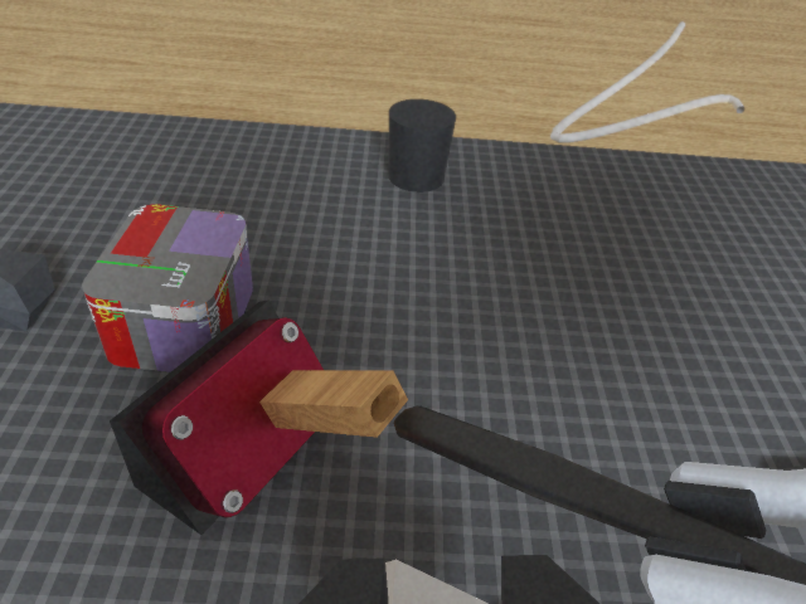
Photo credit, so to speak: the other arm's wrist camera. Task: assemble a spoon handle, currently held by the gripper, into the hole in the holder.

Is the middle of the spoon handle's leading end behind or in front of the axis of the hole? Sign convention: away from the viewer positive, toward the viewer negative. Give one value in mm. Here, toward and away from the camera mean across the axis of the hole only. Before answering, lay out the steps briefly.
Leading end at (402, 418), hole at (385, 403)
Gap along the axis ≈ 3.3 mm
Pushed straight in, it lands at (393, 417)
Its miss has a component of 9.0 px away from the viewer
Scale that way ≈ 2.47 px/mm
Offset = 9.0 / 2.47 = 3.6 mm
So: 3.6
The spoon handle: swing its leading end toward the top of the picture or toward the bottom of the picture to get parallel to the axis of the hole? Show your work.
Leading end at (402, 418)
50 mm back along its center line: (536, 472)
If it were straight, that would be at (568, 428)
The difference has a component of 43.5 px toward the bottom of the picture
At about 4.69 px/mm, that's 43.5 / 4.69 = 9.3 mm
Its tail end leans asin(9.3 / 50) = 11° that way, so its leading end points toward the top of the picture
So: down
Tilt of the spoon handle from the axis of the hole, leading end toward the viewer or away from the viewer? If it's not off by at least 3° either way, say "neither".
away
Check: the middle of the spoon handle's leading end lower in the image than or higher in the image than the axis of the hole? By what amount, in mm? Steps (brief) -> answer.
Leading end at (402, 418), hole at (385, 403)
Gap along the axis ≈ 3.3 mm
Pushed straight in, it lands at (393, 417)
Its miss has a component of 13.8 px toward the bottom of the picture
Scale that way ≈ 3.65 px/mm
Offset = 13.8 / 3.65 = 3.8 mm
So: 3.8 mm lower
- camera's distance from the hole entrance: 18.0 cm
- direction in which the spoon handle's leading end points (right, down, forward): [-0.57, -0.08, 0.82]
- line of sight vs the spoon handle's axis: 38°
